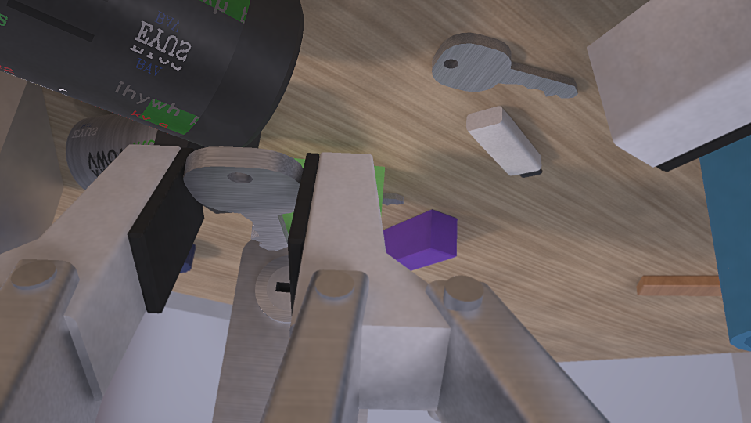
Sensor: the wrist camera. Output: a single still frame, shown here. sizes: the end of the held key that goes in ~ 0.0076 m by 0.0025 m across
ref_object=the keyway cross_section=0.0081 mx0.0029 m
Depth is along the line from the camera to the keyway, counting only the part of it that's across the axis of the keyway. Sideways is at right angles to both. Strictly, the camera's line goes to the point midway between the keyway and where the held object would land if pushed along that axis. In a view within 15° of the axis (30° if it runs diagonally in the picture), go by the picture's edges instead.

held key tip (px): (273, 245)
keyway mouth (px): (289, 287)
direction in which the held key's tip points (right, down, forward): [-0.04, 0.38, 0.92]
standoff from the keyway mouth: 42.5 mm
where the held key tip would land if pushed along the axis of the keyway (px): (289, 290)
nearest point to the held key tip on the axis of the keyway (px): (273, 241)
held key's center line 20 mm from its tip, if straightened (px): (261, 212)
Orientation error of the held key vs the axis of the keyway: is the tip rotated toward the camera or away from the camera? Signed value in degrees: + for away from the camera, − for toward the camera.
-1
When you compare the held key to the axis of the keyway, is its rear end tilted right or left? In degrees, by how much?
left, 1 degree
